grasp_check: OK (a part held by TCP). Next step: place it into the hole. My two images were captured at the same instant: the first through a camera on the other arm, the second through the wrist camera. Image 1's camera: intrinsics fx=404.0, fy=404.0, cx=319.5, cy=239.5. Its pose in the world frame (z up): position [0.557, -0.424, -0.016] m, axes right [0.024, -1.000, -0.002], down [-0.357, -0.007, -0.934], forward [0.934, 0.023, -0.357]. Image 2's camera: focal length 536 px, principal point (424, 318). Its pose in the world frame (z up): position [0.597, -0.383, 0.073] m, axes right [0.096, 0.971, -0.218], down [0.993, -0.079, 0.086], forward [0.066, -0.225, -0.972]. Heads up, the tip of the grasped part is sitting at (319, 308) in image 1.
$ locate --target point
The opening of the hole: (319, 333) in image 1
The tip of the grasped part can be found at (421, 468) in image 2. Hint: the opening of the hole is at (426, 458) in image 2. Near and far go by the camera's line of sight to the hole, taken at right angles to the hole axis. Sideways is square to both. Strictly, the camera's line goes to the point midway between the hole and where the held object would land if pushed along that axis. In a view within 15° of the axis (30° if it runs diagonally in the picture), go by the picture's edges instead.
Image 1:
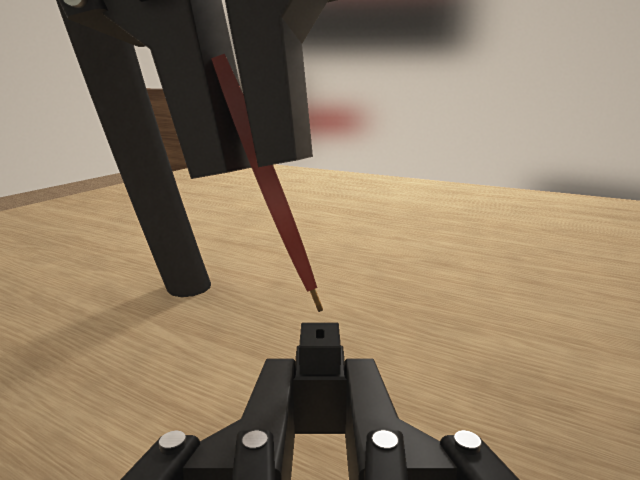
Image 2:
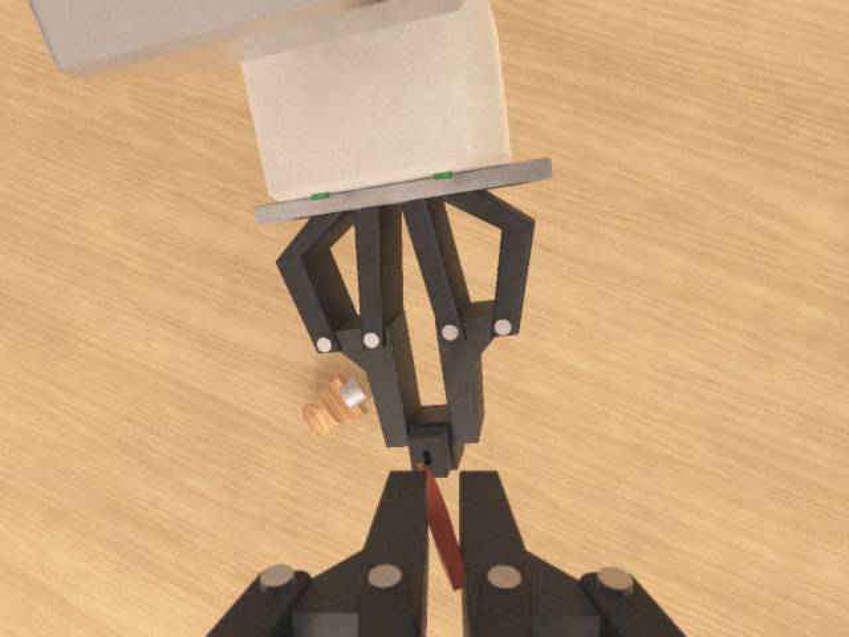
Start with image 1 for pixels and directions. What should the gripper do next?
Swing the part's back end 19 deg right and 7 deg farther from the camera, pivoting on its tip. Roll it 9 deg clockwise, as seen from its back end. Then slide it straight in.
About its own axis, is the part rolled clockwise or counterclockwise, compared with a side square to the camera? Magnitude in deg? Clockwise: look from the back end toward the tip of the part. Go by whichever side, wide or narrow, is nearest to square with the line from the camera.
Can't tell exactly from this view: probably between 15 deg clockwise and 16 deg counterclockwise. I'd look again from closer, or from another side.
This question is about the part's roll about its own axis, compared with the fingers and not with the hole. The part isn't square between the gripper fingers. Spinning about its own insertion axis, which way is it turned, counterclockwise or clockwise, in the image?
counterclockwise
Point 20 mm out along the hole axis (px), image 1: (319, 263)
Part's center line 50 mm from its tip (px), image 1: (245, 122)
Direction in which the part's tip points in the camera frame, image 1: [0.32, 0.87, 0.38]
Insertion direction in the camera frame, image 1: [0.00, 0.96, 0.28]
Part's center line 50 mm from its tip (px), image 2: (446, 542)
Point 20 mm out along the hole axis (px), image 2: (411, 489)
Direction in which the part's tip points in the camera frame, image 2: [-0.10, 0.00, 1.00]
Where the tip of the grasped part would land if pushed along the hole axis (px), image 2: (427, 457)
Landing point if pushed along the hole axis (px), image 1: (319, 333)
